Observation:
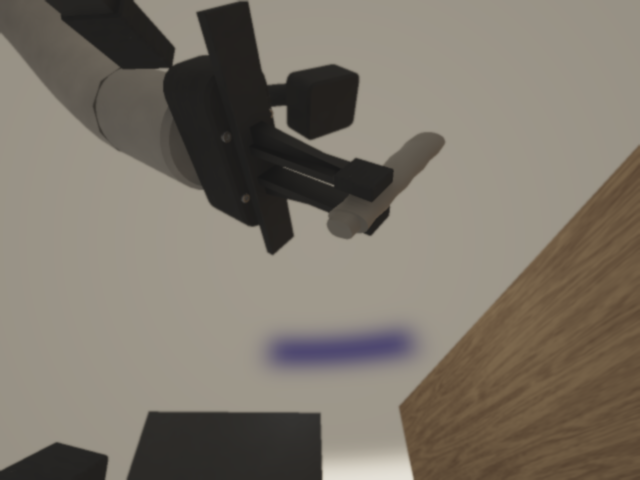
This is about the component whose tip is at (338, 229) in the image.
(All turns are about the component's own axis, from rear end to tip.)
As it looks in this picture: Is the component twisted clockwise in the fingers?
No
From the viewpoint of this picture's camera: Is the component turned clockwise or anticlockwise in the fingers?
Anticlockwise
